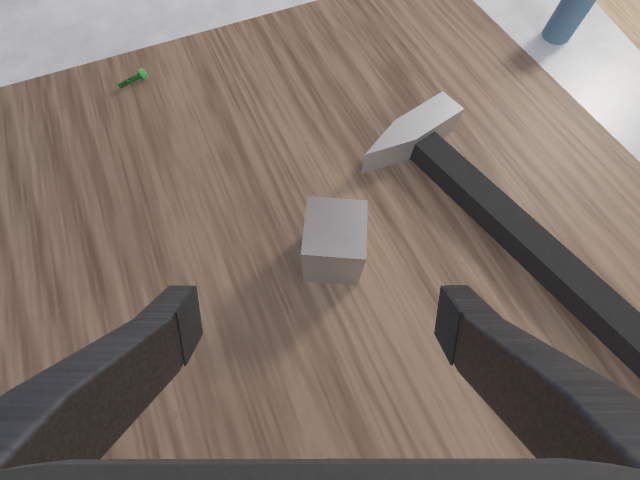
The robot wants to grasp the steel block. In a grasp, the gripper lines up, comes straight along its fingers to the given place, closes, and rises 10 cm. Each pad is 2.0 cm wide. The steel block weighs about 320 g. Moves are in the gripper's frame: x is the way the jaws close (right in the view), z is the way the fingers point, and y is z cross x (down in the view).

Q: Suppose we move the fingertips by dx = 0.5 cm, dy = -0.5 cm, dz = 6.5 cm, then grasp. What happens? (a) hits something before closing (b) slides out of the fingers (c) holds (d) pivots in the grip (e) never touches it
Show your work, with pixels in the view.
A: Open fingertips: [248, 235] and [407, 235]
Their height above the table: 3.0 cm
Way in: clear.
The fingers overlap it by 2.0 cm from their tips.
Width at the pads: 3.1 cm
Once gripped, the pads press on it head-on.
Weight: about 320 g
Center of mass: [333, 243]
The pads can hold that.
Answer: c
